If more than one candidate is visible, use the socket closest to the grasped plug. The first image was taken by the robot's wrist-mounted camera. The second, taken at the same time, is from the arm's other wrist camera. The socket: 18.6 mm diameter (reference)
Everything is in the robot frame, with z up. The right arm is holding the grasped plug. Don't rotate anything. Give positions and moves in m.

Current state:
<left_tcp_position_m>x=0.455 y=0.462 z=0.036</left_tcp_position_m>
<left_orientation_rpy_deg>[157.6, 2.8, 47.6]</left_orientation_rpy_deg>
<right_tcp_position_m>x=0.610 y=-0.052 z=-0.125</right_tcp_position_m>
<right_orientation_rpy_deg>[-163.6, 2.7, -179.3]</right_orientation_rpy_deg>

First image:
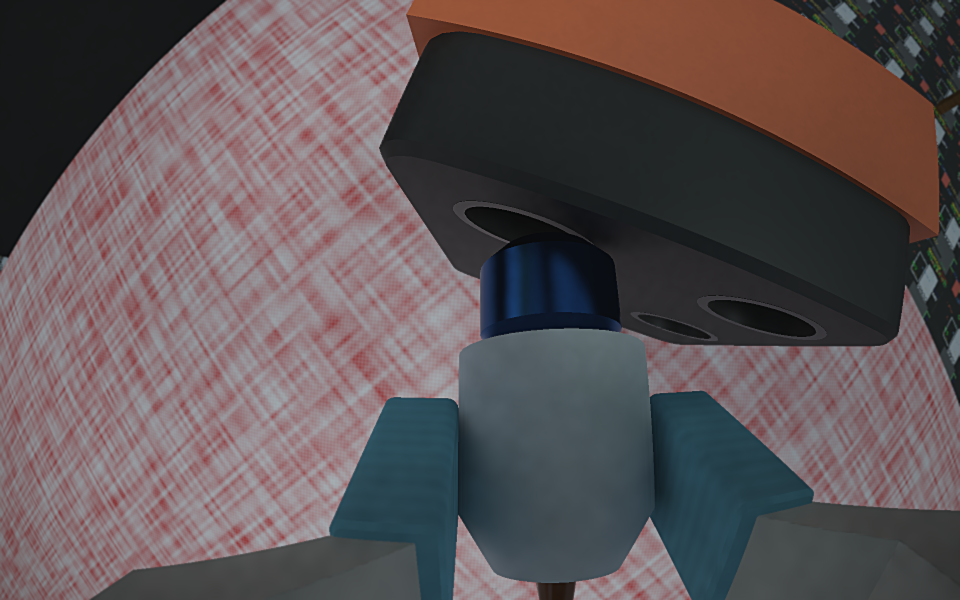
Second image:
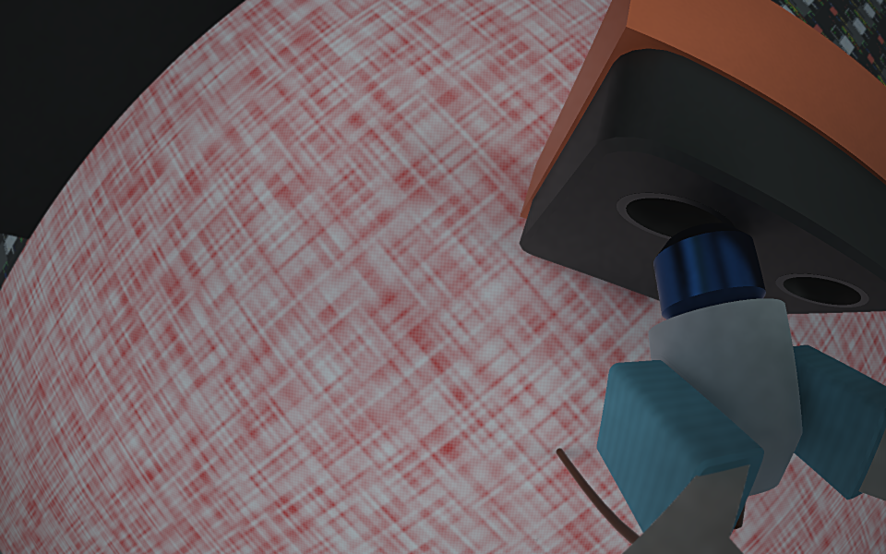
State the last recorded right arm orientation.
[-163.6, 2.7, -179.3]
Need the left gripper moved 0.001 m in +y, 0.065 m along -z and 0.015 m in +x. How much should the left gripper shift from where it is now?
x=0.015 y=0.001 z=-0.065
